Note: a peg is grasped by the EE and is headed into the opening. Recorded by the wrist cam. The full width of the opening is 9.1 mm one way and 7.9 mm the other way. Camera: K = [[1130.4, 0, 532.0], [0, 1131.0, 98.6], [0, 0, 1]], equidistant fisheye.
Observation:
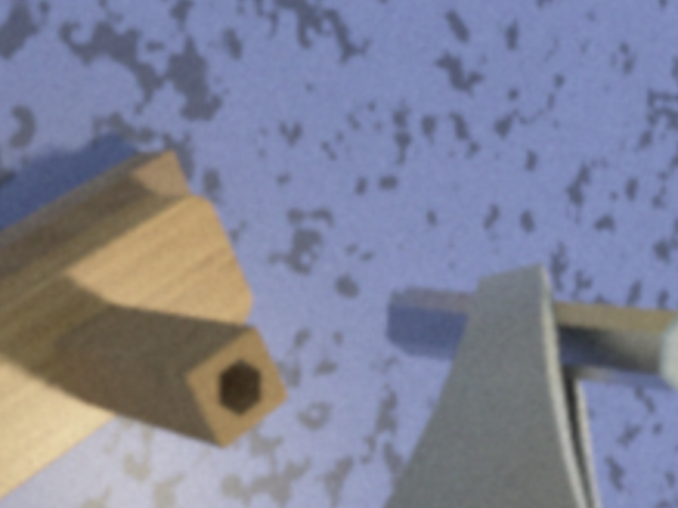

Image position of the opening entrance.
[240, 387]

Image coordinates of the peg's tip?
[404, 320]

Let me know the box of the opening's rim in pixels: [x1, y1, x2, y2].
[218, 359, 261, 415]

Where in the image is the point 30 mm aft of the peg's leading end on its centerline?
[602, 343]

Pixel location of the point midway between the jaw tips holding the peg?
[532, 330]

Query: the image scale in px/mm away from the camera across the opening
5.4

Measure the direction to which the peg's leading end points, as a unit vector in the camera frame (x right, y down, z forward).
[-0.79, 0.03, 0.61]

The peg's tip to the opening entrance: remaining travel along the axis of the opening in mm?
35 mm

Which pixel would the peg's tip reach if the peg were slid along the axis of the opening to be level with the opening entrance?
[246, 302]

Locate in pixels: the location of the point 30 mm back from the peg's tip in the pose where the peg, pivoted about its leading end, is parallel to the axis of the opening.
[593, 337]

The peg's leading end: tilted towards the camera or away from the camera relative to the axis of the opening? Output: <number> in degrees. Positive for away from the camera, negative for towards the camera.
-4
